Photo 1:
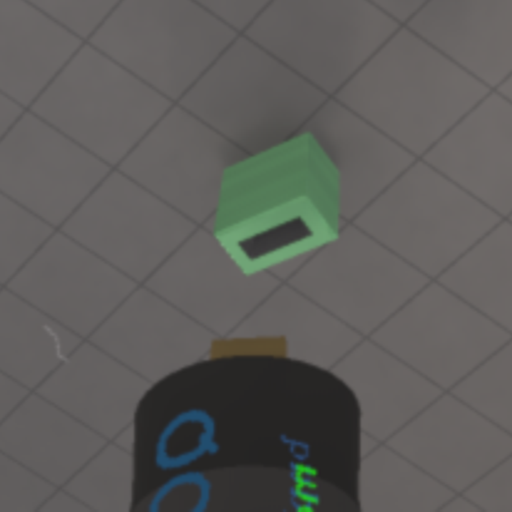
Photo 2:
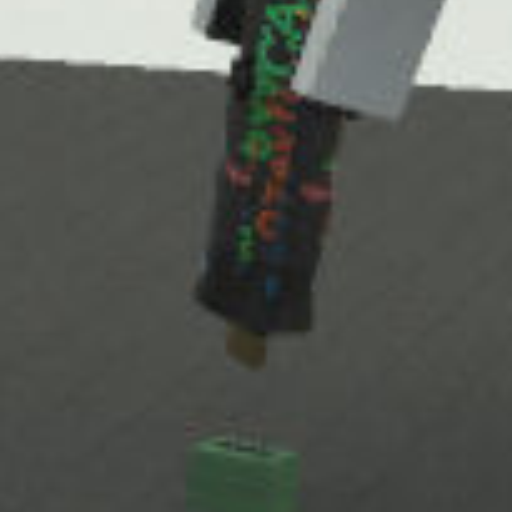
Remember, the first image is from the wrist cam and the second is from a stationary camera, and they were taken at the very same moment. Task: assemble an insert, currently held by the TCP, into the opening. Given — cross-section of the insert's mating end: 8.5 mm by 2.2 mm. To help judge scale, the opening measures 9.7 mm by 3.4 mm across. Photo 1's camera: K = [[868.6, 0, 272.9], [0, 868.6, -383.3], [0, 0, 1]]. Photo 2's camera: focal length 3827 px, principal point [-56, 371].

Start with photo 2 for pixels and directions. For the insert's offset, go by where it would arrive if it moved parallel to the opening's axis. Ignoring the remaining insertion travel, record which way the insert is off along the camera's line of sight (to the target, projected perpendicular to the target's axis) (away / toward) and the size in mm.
Away, 1.7 mm
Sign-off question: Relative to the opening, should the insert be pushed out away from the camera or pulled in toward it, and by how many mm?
In toward the camera, 1.7 mm
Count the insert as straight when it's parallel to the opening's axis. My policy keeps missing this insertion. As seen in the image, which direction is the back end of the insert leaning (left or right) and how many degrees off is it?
Right, 7 degrees
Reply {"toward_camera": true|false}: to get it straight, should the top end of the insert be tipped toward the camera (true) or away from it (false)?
{"toward_camera": false}
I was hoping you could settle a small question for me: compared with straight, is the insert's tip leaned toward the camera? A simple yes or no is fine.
No
